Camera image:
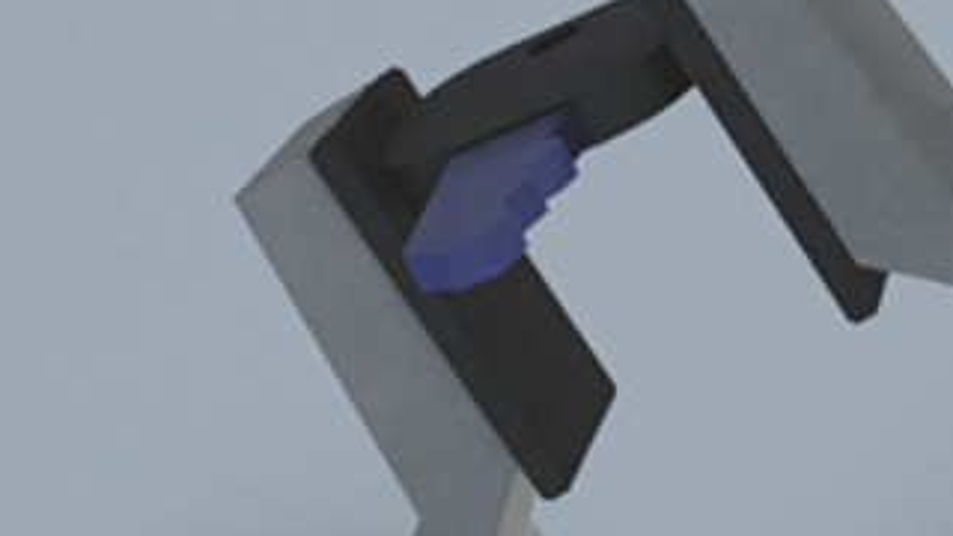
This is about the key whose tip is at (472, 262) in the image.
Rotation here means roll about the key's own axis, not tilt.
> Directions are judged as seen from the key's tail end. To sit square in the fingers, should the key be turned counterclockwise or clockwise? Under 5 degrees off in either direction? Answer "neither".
clockwise

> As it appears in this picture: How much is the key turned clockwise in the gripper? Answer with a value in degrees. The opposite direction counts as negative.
8

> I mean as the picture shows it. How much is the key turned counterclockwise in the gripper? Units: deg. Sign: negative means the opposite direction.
-8

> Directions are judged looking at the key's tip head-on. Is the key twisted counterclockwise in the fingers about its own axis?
no
